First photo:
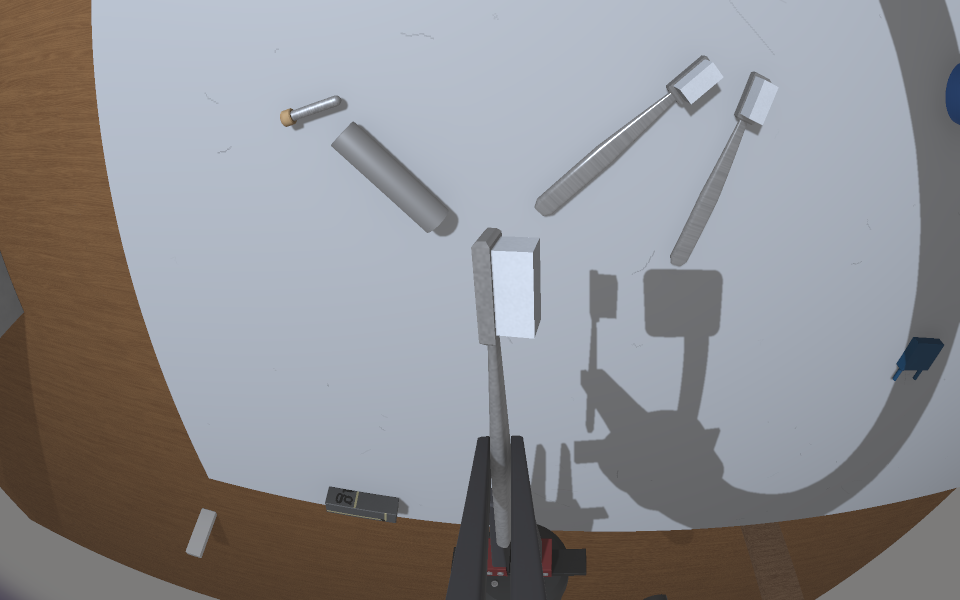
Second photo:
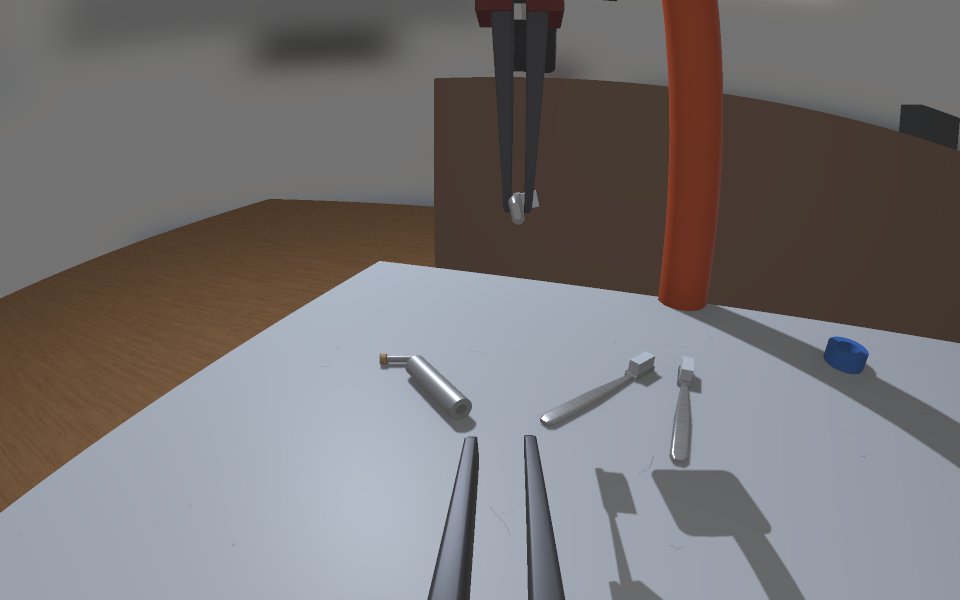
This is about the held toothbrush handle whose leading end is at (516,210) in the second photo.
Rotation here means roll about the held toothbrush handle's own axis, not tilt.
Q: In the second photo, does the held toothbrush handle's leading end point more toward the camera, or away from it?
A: toward
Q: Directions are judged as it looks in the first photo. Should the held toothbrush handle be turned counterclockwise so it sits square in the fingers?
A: yes
